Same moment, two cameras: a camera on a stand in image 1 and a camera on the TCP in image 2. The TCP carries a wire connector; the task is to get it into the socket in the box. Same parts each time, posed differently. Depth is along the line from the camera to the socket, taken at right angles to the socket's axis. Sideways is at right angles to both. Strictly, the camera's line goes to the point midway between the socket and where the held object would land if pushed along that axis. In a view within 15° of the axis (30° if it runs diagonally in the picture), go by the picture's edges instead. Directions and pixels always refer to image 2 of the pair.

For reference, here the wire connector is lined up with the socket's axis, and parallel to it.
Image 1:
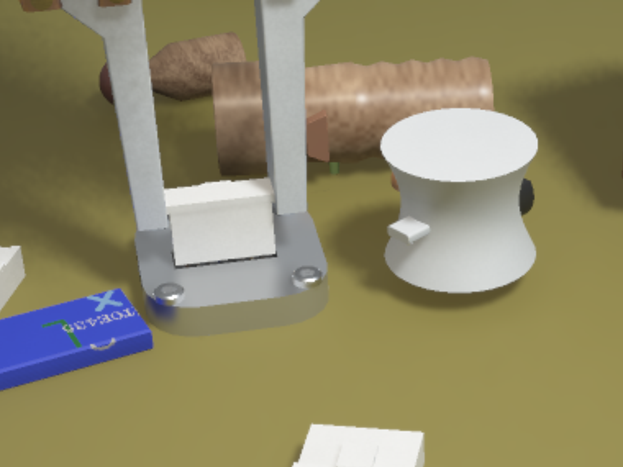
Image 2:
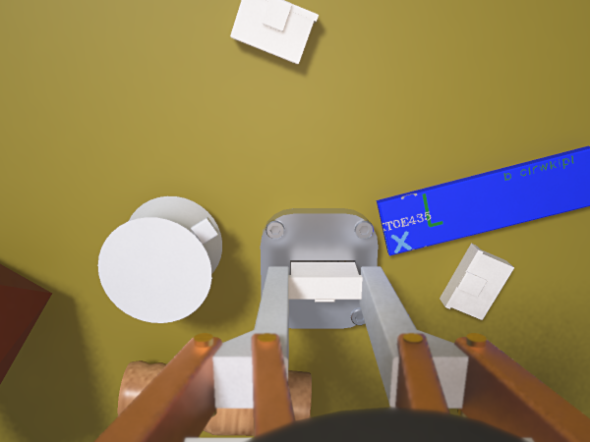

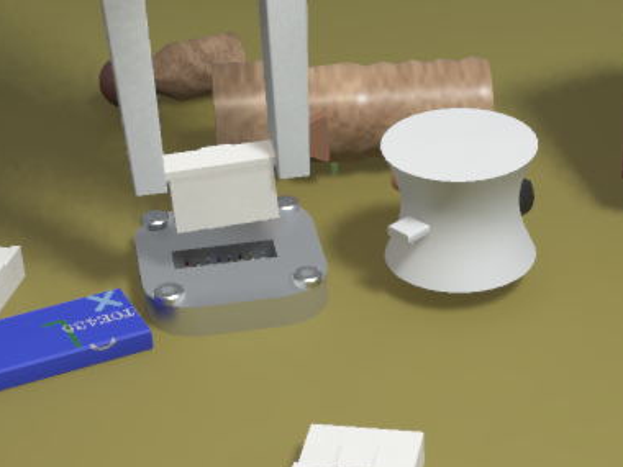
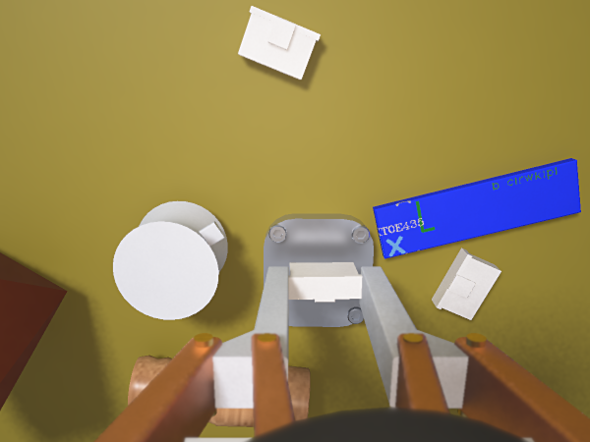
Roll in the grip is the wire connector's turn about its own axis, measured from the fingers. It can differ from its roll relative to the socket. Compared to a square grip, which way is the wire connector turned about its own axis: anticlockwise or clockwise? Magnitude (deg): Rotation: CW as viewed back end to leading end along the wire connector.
0°

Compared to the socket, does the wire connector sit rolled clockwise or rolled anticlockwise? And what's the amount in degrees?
1° anticlockwise

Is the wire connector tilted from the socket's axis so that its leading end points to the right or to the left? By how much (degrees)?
2° left

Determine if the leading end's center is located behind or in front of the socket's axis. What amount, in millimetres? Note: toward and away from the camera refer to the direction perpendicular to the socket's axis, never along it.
5 mm in front

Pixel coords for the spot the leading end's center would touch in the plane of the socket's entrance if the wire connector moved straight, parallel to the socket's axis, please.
[319, 260]

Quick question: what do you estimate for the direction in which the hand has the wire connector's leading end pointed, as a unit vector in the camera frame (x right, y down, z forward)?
[-0.03, -0.31, 0.95]

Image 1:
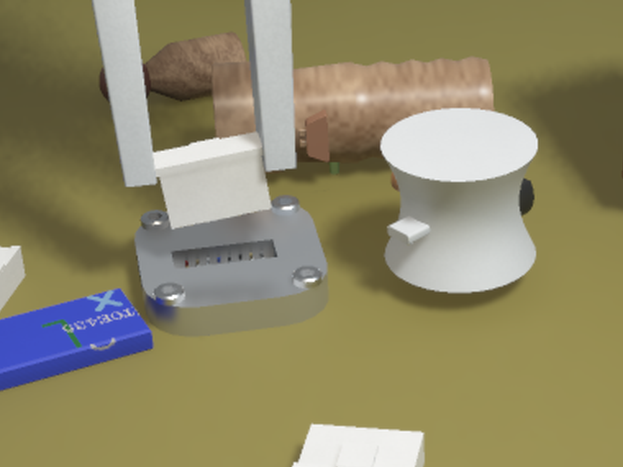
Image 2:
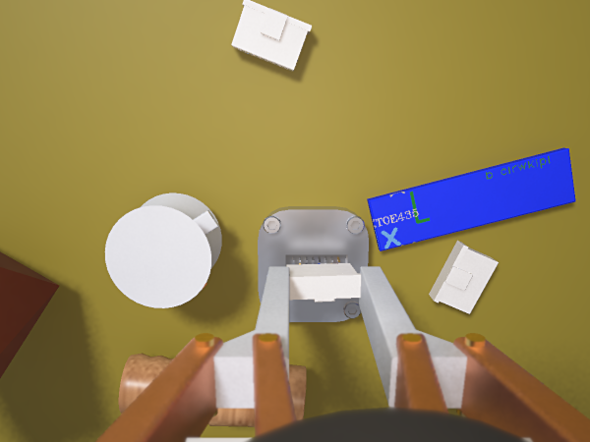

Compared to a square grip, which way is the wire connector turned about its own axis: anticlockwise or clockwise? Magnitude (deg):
0°

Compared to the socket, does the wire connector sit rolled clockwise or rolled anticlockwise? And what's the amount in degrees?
0°

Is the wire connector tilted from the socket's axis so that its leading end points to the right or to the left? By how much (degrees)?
6° left

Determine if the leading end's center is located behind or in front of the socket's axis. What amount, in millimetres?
0 mm

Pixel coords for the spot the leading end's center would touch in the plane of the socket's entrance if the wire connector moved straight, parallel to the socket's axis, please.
[316, 265]

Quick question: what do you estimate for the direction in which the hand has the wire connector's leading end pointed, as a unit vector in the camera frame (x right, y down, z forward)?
[-0.10, -0.26, 0.96]

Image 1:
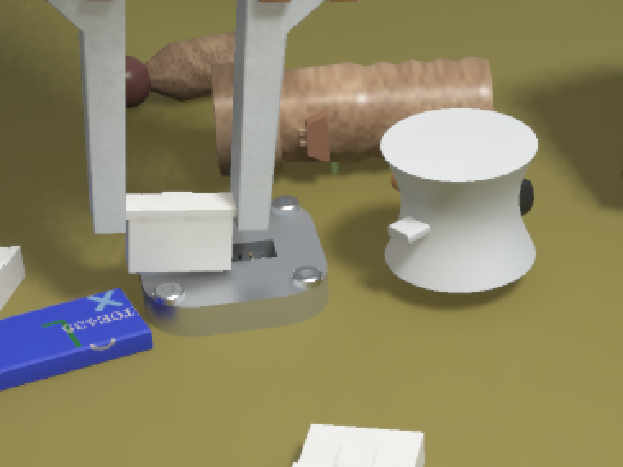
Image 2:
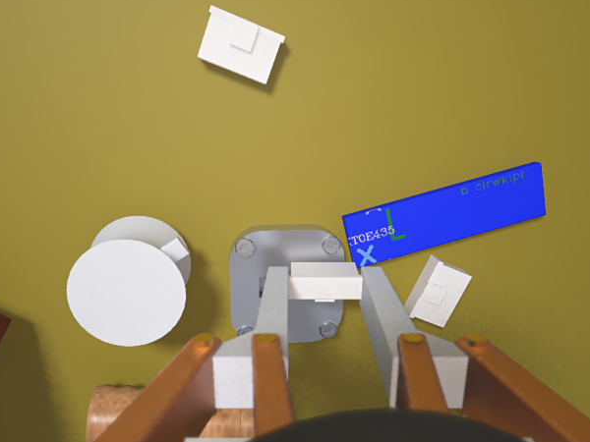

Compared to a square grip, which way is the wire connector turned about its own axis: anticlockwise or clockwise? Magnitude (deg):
0°

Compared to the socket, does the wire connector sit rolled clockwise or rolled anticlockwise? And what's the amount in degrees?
1° anticlockwise

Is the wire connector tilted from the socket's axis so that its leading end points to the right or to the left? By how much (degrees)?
6° right

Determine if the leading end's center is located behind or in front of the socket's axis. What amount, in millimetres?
2 mm in front

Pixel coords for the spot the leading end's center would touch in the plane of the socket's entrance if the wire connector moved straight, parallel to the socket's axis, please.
[321, 269]

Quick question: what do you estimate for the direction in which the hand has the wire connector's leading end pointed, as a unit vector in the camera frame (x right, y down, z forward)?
[0.00, -0.33, 0.94]
